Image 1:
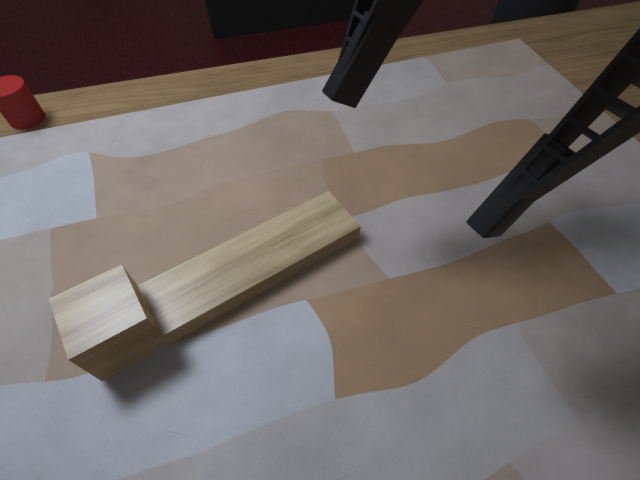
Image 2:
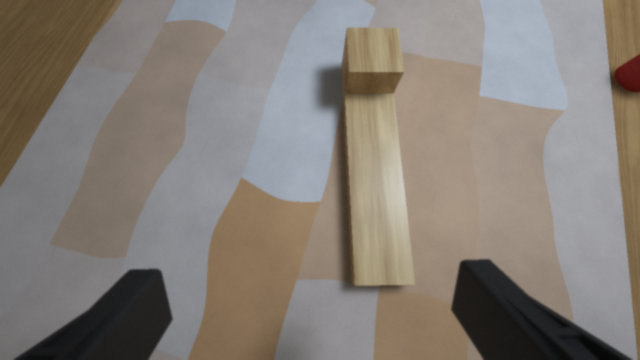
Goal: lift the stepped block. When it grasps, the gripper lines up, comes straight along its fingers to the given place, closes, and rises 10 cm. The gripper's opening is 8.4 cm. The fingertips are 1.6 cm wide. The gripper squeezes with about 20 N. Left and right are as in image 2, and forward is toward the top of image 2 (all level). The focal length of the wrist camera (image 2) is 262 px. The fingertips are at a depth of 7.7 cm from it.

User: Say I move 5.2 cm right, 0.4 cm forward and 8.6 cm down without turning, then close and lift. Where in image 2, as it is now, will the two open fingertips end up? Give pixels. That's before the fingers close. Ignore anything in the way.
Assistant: (329, 269) and (464, 265)

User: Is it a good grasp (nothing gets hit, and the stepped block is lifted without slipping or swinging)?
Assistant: Yes
